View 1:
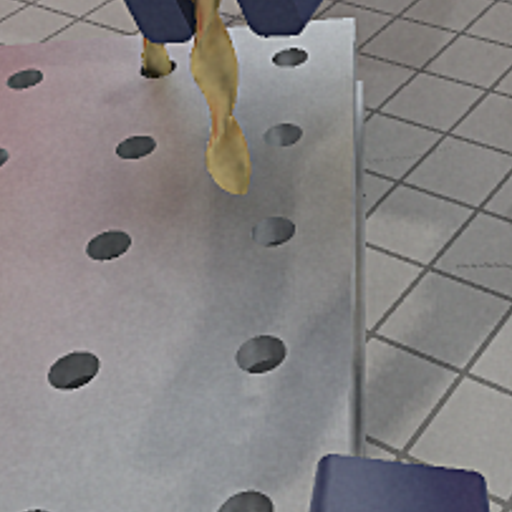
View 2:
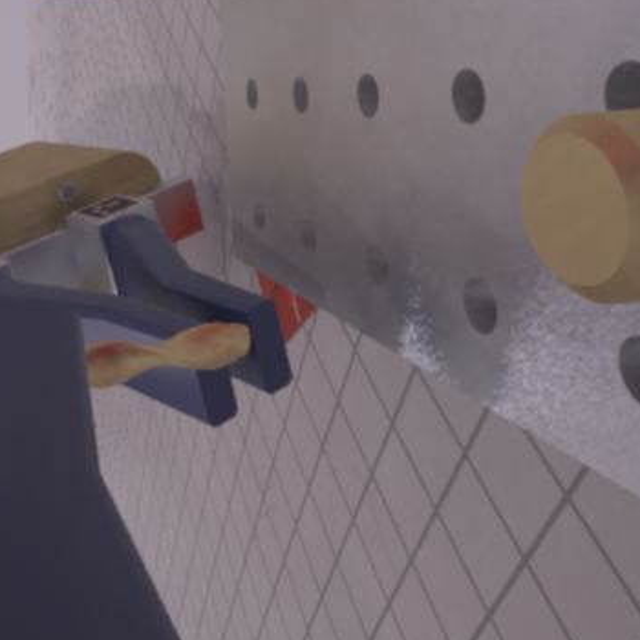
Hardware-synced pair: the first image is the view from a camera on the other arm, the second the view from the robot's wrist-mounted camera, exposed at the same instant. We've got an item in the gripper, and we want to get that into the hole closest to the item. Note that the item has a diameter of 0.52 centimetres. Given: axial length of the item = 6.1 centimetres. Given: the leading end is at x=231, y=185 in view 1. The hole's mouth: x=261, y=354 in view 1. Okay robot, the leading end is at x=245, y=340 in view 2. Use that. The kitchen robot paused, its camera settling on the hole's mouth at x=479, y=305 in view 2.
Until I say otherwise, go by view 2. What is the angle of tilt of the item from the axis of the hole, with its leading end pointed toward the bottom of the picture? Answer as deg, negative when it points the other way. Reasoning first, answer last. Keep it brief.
Leading end at x=245, y=340
10 mm back along its center line: x=163, y=354
If it were straight, that would be at x=163, y=348
The difference has a component of 6.4 px toward the bottom of the picture
At about 8.88 px/mm, that's 6.4 / 8.88 = 0.7 mm
Its tail end leans asin(0.7 / 10) = 4° that way, so its leading end points toward the top of the picture
=> -4
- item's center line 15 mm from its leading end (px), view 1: x=216, y=79
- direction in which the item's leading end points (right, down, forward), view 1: [-0.02, 0.77, 0.64]
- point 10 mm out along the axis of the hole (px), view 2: x=402, y=312
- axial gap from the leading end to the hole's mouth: 30.0 mm
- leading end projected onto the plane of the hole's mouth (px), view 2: x=479, y=317
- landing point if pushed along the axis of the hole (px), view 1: x=272, y=353
